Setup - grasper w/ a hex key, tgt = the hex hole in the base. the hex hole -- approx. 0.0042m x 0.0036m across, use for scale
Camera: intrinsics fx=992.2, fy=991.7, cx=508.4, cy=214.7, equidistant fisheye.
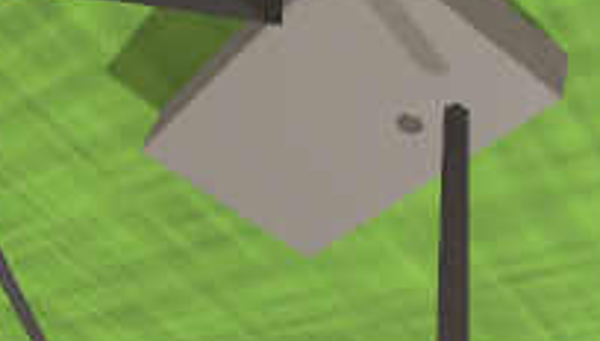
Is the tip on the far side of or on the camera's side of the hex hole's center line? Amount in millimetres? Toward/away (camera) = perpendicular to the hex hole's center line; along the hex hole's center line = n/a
Camera's side, 8.3 mm

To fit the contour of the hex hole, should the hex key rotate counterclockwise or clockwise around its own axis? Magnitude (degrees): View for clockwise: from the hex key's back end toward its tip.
Unclear from this view: probably between 7° counterclockwise and 46° counterclockwise. A closer look or another angle would help.

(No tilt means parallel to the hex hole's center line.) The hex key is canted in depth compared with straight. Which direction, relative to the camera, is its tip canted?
Away from the camera

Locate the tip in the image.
[455, 113]

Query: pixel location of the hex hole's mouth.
[409, 124]

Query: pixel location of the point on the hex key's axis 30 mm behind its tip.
[453, 280]

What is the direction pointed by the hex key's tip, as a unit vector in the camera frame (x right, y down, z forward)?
[-0.03, -0.64, 0.77]

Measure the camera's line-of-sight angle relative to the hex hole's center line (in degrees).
48°

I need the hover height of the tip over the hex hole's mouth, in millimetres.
3.8 mm

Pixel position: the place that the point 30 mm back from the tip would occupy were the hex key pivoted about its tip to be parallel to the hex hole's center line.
[407, 314]

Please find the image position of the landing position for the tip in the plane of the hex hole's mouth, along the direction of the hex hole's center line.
[461, 92]
